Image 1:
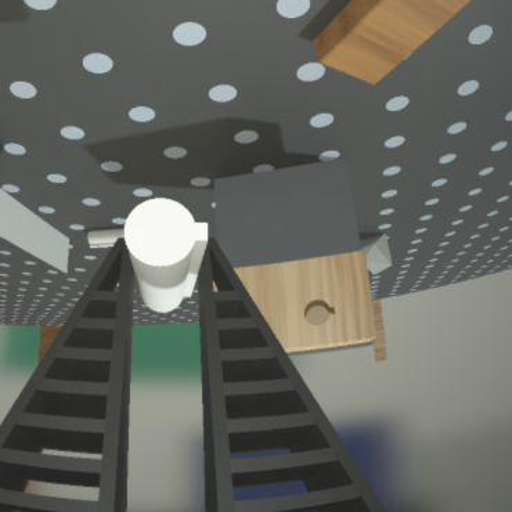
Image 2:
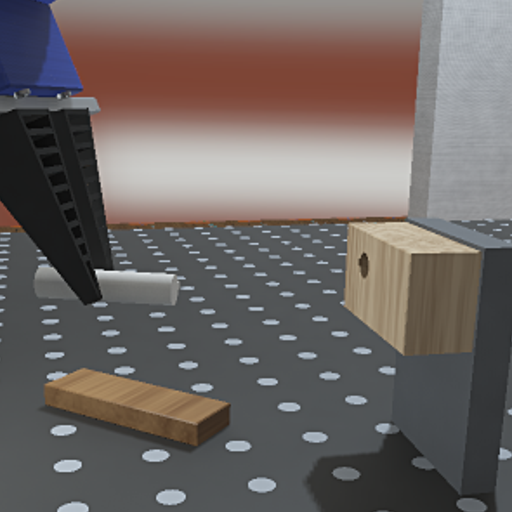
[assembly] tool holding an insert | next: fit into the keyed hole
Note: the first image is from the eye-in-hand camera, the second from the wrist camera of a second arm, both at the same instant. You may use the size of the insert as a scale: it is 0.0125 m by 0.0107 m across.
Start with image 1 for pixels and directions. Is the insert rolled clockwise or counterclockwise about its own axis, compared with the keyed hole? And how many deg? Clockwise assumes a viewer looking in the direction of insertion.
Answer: 0.0°
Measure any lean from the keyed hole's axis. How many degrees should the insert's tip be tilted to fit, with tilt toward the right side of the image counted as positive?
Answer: 19.4°
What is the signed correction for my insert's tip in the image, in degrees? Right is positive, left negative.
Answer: 19.4°
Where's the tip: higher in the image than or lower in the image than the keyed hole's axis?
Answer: lower
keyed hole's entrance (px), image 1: [317, 312]
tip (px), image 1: [162, 291]
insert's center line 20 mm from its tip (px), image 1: [161, 273]
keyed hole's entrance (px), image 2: [364, 265]
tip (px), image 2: [174, 289]
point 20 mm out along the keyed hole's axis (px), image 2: [317, 266]
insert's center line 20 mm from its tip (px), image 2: [117, 286]
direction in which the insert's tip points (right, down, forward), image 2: [0.99, 0.06, -0.10]
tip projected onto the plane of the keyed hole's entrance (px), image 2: [399, 282]
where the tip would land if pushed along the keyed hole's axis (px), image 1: [228, 325]
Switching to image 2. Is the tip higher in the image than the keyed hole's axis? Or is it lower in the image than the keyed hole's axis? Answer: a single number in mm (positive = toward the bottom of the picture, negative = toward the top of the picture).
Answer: 7.1
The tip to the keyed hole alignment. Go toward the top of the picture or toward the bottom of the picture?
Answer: up
